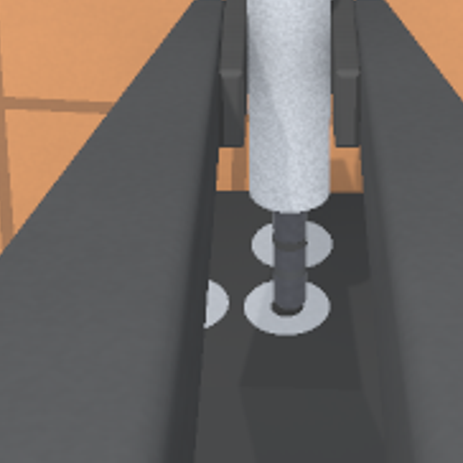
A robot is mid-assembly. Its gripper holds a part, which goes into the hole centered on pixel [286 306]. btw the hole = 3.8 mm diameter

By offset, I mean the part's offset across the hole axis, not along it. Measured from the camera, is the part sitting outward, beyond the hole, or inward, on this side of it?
Inward

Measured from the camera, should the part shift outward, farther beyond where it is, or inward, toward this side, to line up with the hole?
Outward

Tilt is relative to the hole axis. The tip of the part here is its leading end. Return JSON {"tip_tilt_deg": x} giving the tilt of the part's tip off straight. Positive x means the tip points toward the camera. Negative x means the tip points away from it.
{"tip_tilt_deg": 3.4}

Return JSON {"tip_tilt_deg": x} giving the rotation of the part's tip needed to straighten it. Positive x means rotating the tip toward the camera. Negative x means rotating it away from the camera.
{"tip_tilt_deg": -3.4}
